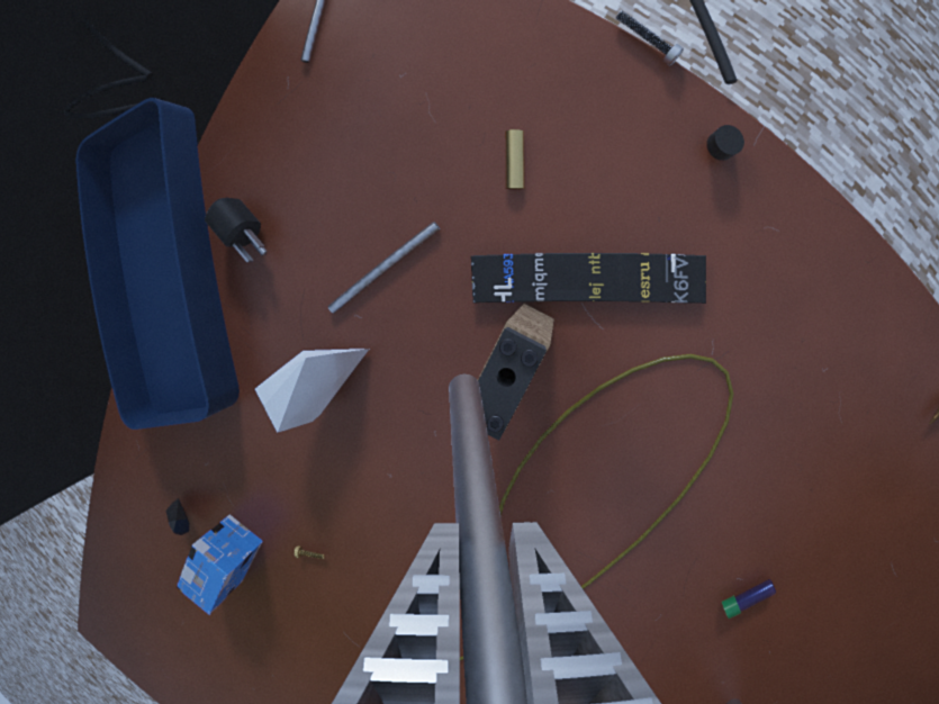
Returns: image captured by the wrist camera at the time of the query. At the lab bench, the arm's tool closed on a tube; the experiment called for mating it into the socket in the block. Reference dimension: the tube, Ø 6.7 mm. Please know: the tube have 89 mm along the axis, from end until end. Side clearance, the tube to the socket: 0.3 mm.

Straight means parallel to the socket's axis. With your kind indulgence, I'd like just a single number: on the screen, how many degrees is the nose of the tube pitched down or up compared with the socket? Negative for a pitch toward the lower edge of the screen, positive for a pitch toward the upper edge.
+19°

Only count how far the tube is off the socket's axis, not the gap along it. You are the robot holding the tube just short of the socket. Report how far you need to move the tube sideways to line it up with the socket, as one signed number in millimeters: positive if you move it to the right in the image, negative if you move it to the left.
+4.2 mm

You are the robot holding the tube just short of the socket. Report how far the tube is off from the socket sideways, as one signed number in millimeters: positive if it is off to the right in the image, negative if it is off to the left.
-4.2 mm

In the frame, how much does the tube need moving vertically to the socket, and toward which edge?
7.9 mm, toward the bottom edge

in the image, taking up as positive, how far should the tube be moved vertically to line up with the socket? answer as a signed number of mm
-7.9 mm

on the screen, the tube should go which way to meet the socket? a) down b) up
a

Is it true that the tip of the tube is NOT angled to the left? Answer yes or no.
no
